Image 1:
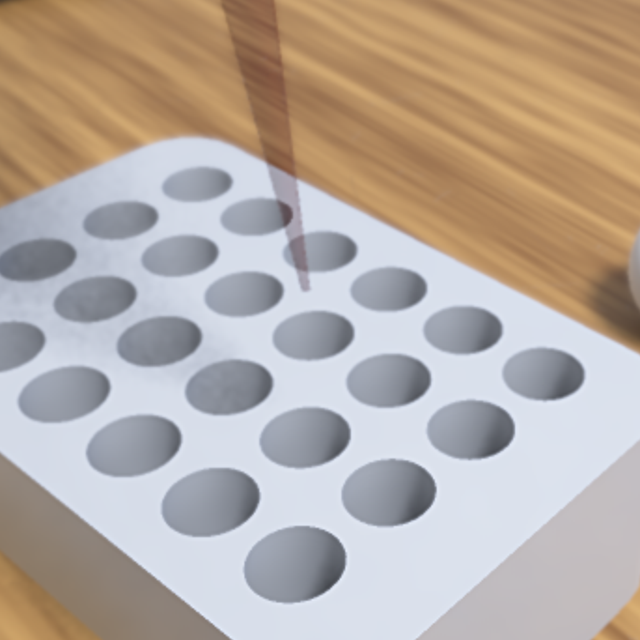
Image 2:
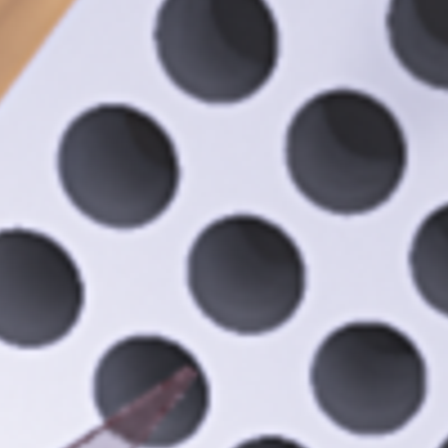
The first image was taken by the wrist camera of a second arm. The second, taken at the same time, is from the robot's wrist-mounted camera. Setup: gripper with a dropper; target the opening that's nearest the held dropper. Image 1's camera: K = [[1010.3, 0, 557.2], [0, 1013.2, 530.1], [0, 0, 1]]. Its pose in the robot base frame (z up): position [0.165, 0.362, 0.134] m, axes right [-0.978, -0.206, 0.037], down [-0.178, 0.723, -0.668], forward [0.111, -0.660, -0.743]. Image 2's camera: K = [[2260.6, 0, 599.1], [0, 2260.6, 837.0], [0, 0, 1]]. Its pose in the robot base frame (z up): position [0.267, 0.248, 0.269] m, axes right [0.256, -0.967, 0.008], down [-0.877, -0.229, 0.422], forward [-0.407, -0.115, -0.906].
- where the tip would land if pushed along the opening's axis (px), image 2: (229,314)
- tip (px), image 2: (190,372)

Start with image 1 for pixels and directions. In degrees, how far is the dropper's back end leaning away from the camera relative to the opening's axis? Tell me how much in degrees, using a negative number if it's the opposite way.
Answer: -6

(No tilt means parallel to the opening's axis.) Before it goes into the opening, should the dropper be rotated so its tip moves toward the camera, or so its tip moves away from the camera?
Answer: It should be rotated so its tip moves toward the camera.
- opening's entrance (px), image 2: (246,275)
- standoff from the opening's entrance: 24.9 mm
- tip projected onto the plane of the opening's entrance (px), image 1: (333,446)
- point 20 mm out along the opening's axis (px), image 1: (280,314)
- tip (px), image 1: (305,289)

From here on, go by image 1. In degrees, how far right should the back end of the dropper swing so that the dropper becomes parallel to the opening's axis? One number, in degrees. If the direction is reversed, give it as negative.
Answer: 1

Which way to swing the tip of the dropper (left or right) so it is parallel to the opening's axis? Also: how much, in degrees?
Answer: 1 degree left

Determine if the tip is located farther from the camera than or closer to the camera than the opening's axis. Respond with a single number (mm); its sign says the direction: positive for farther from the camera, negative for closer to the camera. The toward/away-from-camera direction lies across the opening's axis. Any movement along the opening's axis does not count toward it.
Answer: -2.8

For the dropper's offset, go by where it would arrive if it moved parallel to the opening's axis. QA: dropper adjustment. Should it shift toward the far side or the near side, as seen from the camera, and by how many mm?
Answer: Far side, 2.8 mm
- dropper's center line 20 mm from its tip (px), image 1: (274,133)

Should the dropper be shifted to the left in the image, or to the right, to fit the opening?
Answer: It should be shifted to the left.
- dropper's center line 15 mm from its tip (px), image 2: (144,414)
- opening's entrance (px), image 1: (305,436)
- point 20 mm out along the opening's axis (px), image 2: (217,318)
